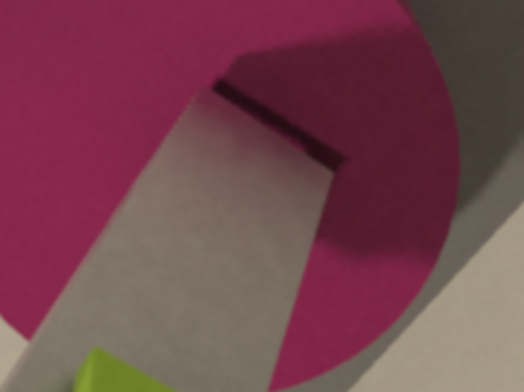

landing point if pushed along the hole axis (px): (229, 160)
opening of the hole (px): (240, 178)
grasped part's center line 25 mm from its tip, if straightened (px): (217, 239)
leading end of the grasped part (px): (225, 183)
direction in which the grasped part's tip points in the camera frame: [0.34, -0.49, 0.80]
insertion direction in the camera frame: [0.19, -0.43, 0.89]
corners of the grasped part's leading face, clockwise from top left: (203, 84), (333, 173), (246, 274), (127, 192)
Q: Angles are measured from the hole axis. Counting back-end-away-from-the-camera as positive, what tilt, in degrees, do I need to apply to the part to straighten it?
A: -6 degrees
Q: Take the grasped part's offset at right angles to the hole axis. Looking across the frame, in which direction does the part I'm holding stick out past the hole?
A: To the left.
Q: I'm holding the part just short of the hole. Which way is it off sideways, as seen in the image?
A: Left.
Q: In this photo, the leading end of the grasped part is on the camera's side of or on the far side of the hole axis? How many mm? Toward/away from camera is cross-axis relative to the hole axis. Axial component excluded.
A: 3.6 mm to the camera's side
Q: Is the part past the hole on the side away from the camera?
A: No
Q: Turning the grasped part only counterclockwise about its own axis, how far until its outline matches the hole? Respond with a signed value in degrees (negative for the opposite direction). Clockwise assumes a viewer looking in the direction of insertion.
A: 0
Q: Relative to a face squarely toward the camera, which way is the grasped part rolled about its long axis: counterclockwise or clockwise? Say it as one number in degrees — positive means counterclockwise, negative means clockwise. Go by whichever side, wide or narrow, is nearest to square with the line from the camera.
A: -10
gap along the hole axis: 12.2 mm
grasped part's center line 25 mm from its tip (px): (193, 248)
